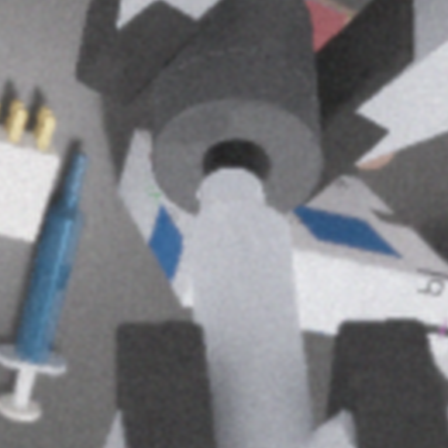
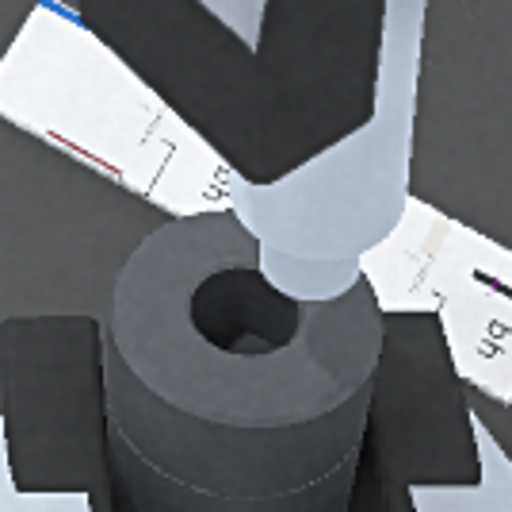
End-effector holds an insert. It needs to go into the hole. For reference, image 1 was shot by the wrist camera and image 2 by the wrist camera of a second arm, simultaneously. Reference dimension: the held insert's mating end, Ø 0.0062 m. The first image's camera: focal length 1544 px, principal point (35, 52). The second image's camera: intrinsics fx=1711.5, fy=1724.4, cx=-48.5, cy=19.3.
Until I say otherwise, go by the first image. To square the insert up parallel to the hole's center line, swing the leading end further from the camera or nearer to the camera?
Nearer

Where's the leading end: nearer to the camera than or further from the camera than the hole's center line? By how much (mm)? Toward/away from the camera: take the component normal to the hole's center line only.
Nearer, 4 mm

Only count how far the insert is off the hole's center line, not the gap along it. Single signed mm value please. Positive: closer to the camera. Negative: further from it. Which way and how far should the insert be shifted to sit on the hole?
-4

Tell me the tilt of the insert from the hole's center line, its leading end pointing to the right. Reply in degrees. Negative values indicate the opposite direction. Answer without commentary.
-5

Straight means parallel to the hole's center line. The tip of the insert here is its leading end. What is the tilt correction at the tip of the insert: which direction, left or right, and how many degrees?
Right, 5°

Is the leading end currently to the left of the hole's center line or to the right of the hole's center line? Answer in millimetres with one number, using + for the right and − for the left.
-1
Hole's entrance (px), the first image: (235, 166)
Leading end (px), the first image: (230, 191)
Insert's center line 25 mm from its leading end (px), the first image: (256, 385)
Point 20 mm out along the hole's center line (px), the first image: (235, 309)
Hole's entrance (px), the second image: (245, 307)
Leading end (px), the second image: (309, 259)
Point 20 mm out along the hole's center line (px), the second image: (272, 84)
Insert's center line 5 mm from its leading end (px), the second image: (314, 208)
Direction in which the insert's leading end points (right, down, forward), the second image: [0.09, 0.68, 0.72]
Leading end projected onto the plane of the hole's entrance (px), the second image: (296, 344)
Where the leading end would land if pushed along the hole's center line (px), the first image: (230, 136)
